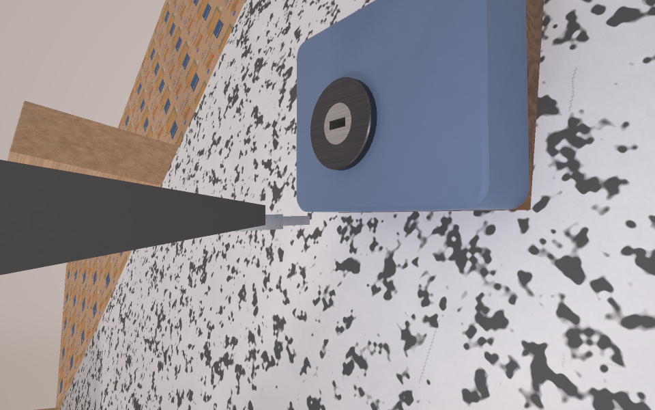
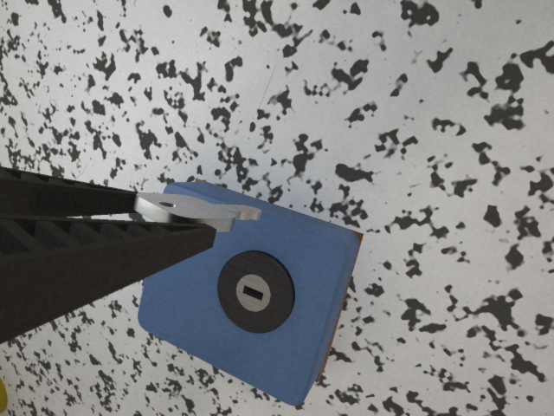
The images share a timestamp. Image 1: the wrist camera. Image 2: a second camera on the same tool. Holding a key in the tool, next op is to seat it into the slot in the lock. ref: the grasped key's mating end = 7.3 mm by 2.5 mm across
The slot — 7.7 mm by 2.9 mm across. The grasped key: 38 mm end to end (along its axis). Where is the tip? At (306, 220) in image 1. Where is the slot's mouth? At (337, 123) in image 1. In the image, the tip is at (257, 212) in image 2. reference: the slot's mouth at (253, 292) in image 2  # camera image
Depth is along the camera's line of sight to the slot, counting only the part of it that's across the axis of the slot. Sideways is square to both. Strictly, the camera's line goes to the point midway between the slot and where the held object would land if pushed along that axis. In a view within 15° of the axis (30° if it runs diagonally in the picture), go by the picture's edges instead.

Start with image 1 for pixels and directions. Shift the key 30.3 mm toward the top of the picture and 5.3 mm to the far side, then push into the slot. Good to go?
No. Tilt the key's tail end 15° to the far side, pivoting on its tip. Then make that move, and guide it straight in.
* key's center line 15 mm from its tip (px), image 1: (270, 221)
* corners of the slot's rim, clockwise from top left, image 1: (329, 121), (345, 116), (345, 126), (329, 130)
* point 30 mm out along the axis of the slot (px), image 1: (254, 107)
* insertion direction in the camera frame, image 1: [0.77, 0.02, 0.64]
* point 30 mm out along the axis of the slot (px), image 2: (207, 323)
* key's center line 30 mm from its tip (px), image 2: (181, 211)
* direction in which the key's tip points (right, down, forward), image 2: [0.58, 0.02, 0.81]
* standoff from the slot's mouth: 12.8 mm
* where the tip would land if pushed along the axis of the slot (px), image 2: (273, 209)
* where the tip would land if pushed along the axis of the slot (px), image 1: (338, 220)
